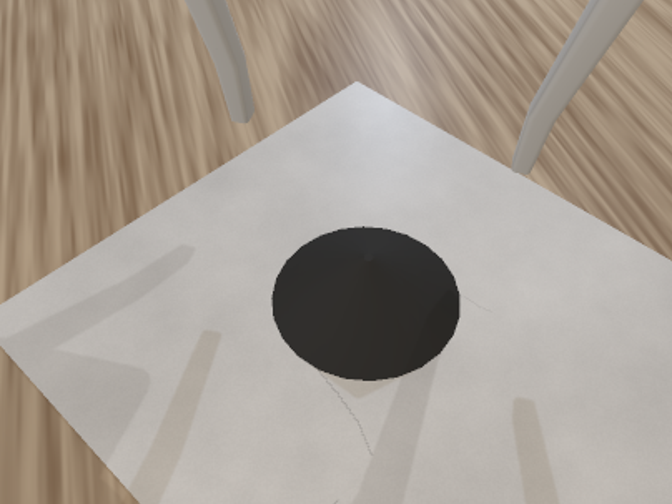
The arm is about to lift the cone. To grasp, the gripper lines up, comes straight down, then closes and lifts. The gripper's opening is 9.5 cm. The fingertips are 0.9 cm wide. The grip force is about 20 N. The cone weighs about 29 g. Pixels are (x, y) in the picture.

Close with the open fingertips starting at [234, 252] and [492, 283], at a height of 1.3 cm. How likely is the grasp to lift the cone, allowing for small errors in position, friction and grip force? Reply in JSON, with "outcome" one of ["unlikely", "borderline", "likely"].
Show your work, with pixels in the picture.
Way in: clear.
The fingers overlap it by 1.0 cm from their tips.
They meet a corner or a slope.
That's too steep for friction to hold.
Answer: {"outcome": "unlikely"}
